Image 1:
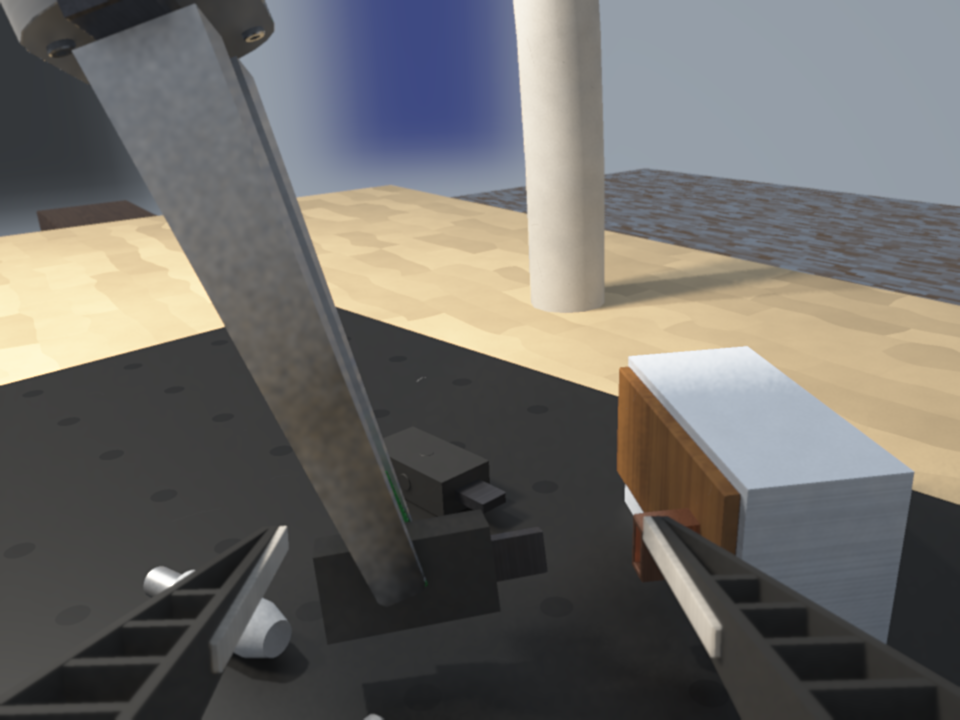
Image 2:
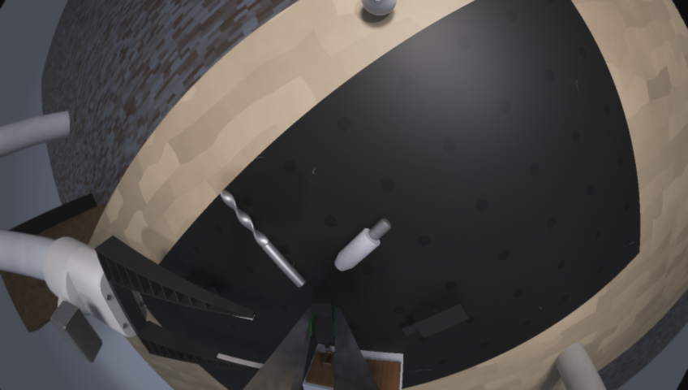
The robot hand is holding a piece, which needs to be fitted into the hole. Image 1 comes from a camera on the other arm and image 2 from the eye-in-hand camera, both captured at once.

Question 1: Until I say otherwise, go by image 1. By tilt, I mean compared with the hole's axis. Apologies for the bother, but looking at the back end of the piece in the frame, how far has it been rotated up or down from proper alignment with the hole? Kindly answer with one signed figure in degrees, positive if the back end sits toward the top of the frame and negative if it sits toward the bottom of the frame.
-3.9°

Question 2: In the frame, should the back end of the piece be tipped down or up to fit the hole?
up

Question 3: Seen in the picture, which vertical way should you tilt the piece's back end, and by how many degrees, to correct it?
Up, 3.9°

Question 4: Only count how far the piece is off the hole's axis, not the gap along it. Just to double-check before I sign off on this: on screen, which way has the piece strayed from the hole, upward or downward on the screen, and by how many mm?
Upward, 2.1 mm

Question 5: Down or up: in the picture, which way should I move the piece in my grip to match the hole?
down
